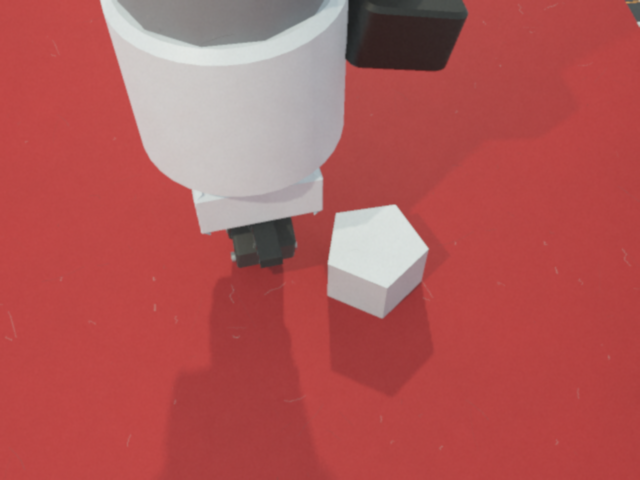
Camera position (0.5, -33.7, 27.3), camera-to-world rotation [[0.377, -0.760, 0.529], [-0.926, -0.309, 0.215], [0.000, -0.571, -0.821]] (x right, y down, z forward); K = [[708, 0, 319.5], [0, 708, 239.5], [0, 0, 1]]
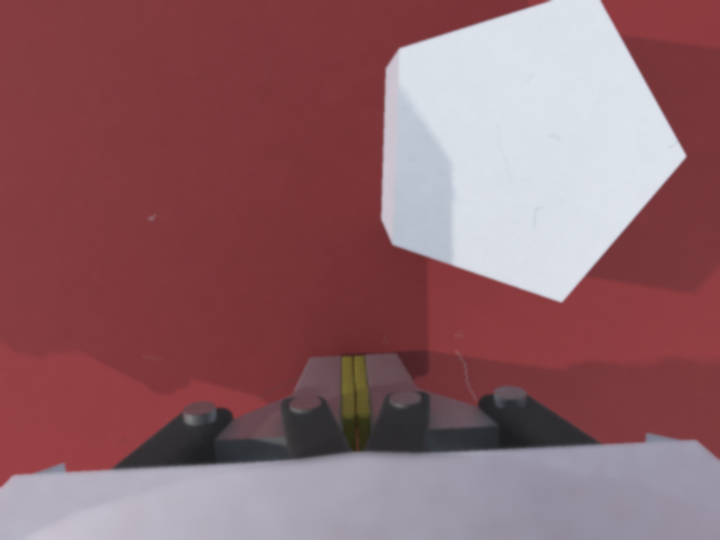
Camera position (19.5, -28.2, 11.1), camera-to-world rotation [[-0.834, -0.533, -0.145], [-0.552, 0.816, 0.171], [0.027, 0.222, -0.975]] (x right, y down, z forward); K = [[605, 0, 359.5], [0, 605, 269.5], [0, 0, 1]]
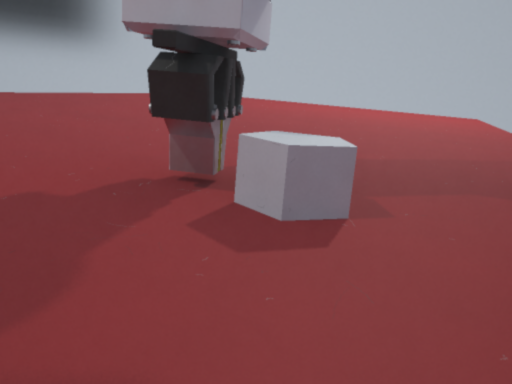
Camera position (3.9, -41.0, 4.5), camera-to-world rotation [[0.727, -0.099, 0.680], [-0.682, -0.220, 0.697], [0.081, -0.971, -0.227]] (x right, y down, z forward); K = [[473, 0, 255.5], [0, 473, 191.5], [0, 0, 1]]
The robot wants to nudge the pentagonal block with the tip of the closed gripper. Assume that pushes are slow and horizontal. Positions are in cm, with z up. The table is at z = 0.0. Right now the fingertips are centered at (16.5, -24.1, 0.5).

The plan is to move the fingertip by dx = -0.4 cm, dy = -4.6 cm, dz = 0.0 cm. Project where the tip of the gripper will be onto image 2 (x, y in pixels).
(517, 214)

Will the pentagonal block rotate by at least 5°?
Yes
